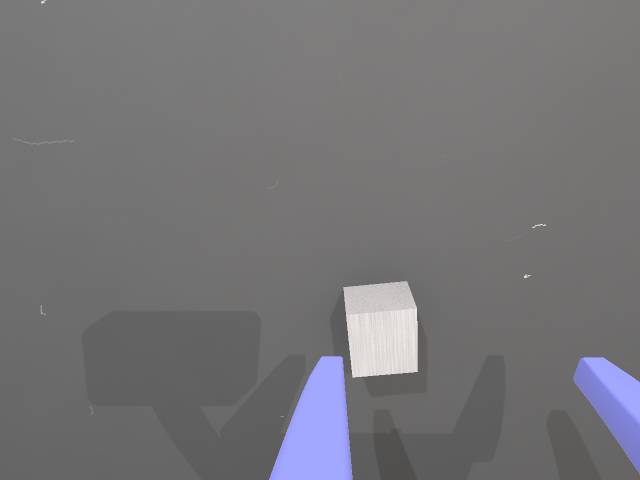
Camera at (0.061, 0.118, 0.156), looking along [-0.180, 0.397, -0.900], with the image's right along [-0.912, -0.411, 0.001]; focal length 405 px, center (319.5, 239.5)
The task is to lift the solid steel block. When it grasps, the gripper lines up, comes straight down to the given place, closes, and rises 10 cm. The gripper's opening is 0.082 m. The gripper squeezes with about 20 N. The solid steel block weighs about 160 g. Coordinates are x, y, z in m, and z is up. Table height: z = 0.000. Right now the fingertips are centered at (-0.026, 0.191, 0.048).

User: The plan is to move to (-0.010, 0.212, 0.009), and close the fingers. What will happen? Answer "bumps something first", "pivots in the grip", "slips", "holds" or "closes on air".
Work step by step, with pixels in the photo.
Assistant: Open fingertips: (287, 327) and (468, 328)
Their height above the table: 0.009 m
Way in: clear.
The fingers overlap it by 0.012 m from their tips.
Width at the pads: 0.029 m
Once gripped, the pads press on it about 5° from head-on.
Weight: about 160 g
Center of mass: (379, 328), 0.001 m horizontally from the middle of where it's gripped
The pads can hold that.
Answer: holds

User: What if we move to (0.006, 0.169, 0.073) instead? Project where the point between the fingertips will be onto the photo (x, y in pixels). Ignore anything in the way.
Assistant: (432, 340)

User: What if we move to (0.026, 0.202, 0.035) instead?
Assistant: (313, 319)

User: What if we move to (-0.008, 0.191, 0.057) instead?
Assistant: (422, 370)

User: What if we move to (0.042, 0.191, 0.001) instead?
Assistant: (289, 237)
